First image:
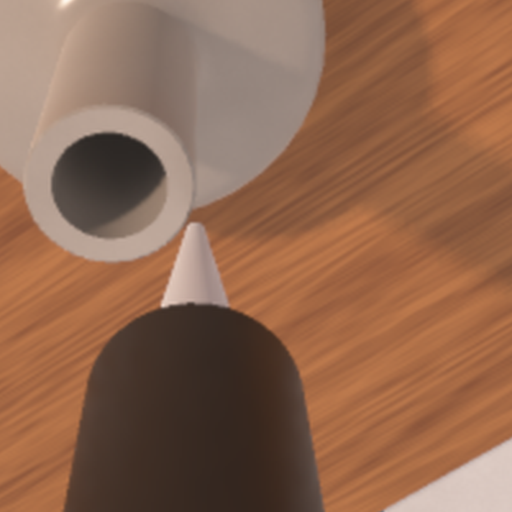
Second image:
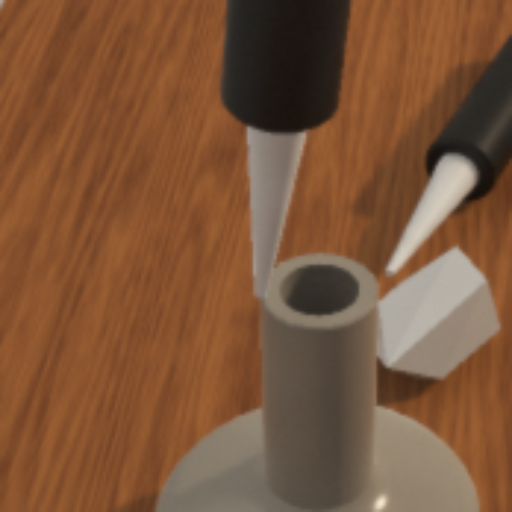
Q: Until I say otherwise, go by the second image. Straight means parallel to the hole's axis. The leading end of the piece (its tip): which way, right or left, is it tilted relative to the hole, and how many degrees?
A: Left, 5°

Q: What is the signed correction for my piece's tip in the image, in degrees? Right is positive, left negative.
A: 5°

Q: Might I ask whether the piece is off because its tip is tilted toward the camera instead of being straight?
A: No

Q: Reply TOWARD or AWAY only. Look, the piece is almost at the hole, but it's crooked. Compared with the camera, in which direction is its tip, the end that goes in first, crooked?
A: AWAY

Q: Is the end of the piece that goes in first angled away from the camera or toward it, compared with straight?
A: away

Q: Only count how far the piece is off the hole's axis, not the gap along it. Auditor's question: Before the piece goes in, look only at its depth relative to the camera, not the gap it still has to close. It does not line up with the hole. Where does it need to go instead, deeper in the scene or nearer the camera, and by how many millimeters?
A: Deeper in the scene, 4.8 mm

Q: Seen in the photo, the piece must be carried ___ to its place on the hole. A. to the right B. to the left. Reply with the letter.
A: A
